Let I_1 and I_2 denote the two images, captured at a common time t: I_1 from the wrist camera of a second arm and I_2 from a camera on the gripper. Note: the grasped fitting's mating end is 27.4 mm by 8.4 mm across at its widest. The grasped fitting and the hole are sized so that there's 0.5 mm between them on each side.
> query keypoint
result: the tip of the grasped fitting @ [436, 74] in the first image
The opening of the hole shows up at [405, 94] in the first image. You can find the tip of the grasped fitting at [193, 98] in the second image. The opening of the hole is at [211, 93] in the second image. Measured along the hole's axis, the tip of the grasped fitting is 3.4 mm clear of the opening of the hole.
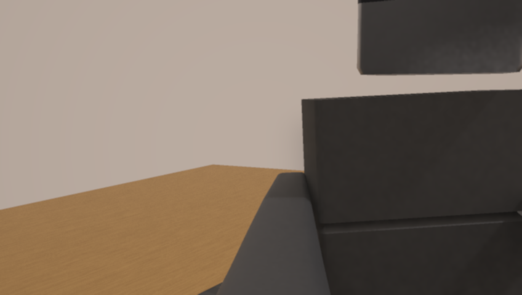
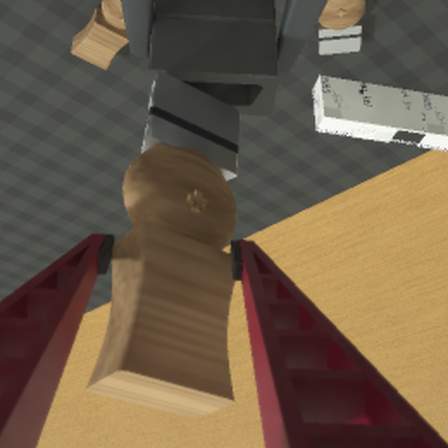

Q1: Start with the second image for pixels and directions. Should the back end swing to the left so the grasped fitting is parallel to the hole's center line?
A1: No
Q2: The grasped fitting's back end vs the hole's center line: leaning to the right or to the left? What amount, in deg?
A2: 2.7° left
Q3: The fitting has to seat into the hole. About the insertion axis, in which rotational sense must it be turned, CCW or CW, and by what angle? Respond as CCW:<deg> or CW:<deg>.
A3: CCW:30.3
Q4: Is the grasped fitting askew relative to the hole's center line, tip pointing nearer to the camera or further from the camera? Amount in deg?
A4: 0.6° further
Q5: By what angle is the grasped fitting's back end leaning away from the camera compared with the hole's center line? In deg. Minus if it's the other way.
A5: -0.6
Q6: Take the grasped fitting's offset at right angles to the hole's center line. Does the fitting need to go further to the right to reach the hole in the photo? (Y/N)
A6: Y
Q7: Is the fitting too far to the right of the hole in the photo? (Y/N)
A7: N
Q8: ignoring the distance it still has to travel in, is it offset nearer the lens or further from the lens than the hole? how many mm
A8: nearer the lens, 1 mm
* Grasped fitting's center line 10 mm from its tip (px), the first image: [439, 16]
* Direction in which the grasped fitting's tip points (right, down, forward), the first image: [0.00, 0.99, 0.12]
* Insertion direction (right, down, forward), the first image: [0.05, 0.99, 0.11]
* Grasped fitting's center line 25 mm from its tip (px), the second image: [185, 170]
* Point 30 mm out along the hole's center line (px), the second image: [209, 180]
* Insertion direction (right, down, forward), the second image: [0.02, -0.83, 0.56]
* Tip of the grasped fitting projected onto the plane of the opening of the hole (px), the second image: [193, 89]
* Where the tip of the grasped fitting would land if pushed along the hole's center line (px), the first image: [437, 93]
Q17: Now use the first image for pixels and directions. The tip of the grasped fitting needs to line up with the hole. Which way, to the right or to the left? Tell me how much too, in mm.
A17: 5 mm left
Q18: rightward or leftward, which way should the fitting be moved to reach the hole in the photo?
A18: leftward
